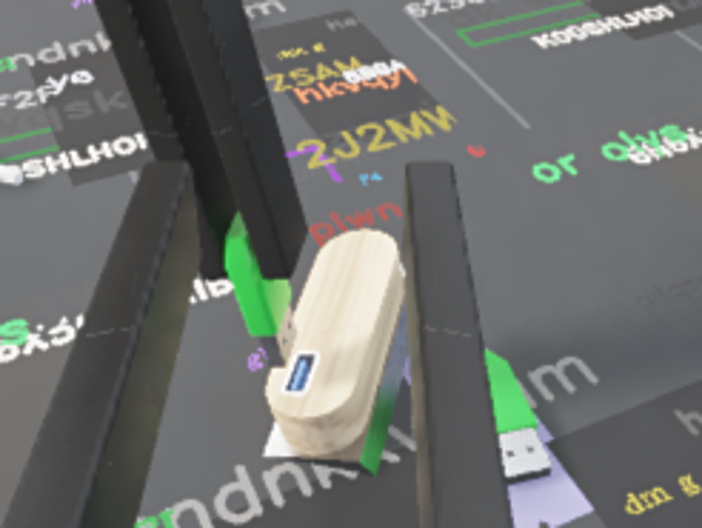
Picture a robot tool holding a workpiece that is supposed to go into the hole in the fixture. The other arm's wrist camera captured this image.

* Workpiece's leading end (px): (284, 350)
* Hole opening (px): (300, 372)
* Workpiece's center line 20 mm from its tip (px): (263, 289)
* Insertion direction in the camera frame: [0.19, 0.78, 0.60]
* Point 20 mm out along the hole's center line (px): (281, 315)
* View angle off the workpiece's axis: 47.5°
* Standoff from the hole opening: 11 mm
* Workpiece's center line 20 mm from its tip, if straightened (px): (263, 289)
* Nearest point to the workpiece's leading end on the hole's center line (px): (290, 342)
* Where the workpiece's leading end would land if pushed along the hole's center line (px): (294, 380)
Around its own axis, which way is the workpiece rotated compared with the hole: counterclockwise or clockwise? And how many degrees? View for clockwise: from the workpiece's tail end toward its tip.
3.0° counterclockwise
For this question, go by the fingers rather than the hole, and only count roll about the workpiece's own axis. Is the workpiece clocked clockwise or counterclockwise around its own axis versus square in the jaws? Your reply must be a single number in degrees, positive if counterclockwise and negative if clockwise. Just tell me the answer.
0.0
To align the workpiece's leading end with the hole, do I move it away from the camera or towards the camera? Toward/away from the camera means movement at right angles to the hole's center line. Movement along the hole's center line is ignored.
Away
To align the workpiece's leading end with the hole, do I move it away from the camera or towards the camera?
Away
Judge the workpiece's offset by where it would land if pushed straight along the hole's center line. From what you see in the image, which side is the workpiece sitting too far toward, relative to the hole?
The left
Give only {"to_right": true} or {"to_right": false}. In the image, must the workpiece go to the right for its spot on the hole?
{"to_right": true}
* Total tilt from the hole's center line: 0.2°
